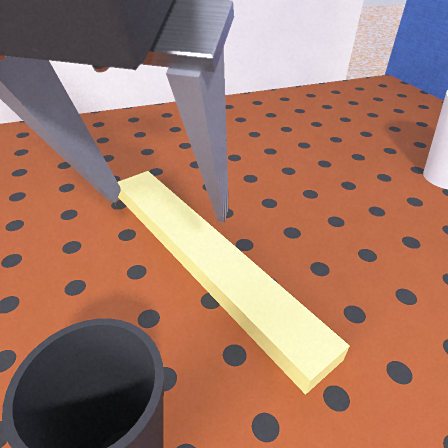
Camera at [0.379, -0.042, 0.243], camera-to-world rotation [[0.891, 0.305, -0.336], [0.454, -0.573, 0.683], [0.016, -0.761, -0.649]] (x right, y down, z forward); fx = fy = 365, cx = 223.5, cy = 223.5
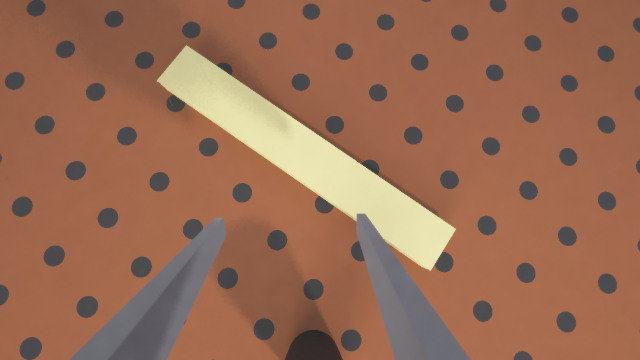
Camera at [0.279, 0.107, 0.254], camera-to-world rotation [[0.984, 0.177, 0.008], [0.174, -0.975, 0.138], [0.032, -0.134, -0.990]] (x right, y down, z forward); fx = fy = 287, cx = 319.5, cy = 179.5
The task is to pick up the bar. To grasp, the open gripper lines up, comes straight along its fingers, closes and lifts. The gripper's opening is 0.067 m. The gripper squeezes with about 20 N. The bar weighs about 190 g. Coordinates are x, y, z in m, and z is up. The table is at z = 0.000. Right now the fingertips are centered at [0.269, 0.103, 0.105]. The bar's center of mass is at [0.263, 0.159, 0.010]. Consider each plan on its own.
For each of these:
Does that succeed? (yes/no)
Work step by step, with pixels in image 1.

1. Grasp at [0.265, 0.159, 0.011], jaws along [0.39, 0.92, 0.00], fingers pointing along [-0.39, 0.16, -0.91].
Open fingertips: [177, 271] and [236, 237]
Their height above the table: 0.011 m
Way in: clear.
The fingers overlap it by 0.011 m from their tips.
Width at the pads: 0.039 m
Once gripped, the pads press on it head-on.
Weight: about 190 g
Center of mass: [206, 253]
The pads can hold that.
Answer: yes

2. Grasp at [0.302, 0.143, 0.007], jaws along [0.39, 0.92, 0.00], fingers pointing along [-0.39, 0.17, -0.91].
Open fingertips: [205, 303] and [265, 264]
Their height above the table: 0.007 m
Way in: clear.
The fingers overlap it by 0.016 m from their tips.
Width at the pads: 0.039 m
Once gripped, the pads press on it head-on.
Weight: about 190 g
Center of mass: [206, 253]
The pads can hold that.
Answer: yes

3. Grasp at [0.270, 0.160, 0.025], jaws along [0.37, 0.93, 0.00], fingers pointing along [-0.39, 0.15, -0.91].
Open fingertips: [182, 261] and [241, 226]
Their height above the table: 0.025 m
Way in: clear.
Between the pads: nothing. They close 0.004 m short of it.
Answer: no

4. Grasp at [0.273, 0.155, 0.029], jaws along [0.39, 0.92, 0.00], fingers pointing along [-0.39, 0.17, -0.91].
Open fingertips: [180, 263] and [242, 228]
Their height above the table: 0.029 m
Way in: clear.
Between the pads: nothing. They close 0.008 m short of it.
Answer: no

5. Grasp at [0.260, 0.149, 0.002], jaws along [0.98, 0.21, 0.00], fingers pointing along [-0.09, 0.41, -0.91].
Open fingertips: [162, 257] and [233, 272]
Their height above the table: 0.002 m
Way in: a finger hits the bar at [234, 270].
Answer: no

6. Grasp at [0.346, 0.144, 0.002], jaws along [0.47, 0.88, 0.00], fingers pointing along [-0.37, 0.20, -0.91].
Open fingertips: [254, 327] and [316, 288]
Their height above the table: 0.002 m
Way in: a finger hits the bar at [263, 328].
Answer: no
